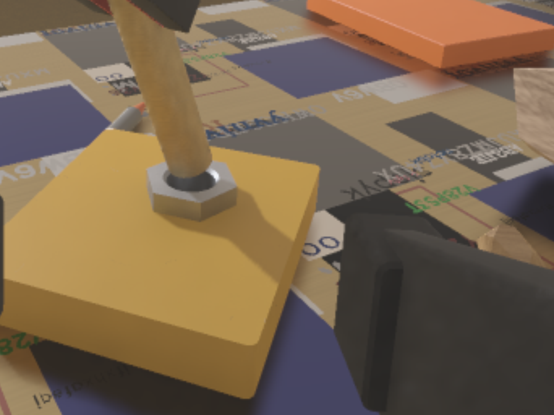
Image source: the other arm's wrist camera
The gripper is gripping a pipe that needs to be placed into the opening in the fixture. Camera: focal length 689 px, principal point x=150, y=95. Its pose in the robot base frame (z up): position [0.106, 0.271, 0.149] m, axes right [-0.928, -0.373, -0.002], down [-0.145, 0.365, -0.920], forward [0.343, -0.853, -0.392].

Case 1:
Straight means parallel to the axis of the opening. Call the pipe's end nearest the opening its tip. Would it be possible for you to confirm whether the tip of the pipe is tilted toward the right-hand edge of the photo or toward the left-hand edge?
It is tilted toward the right-hand edge.

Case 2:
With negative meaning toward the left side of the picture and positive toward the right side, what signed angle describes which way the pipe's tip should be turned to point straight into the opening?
-14.8°

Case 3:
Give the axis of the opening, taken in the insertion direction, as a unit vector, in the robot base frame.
[0.00, 0.00, -1.00]

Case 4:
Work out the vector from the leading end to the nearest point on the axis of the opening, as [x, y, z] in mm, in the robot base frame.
[-0.9, 1.3, 0.0]

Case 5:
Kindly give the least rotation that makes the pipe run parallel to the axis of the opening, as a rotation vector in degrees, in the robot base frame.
[18, -10, 0]

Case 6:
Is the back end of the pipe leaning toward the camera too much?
Yes

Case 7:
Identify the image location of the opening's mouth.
x=190, y=177

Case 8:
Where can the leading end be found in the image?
x=189, y=161

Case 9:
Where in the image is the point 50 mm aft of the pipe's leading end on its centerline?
x=151, y=46

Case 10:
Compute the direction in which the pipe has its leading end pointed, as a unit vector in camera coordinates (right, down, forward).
[0.27, 0.78, 0.57]

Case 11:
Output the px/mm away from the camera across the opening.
1.4

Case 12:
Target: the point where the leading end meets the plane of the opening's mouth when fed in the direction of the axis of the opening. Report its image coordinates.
x=189, y=175

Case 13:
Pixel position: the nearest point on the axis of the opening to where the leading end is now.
x=191, y=163
